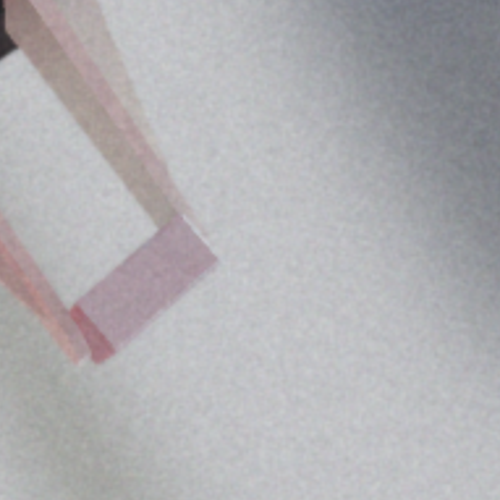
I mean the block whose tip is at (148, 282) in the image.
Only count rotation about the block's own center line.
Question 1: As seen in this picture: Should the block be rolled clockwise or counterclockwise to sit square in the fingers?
clockwise
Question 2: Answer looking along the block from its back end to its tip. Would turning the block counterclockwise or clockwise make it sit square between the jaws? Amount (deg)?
counterclockwise, 6°
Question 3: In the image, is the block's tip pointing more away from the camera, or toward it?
toward
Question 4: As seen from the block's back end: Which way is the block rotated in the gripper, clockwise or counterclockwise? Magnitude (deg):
clockwise, 6°
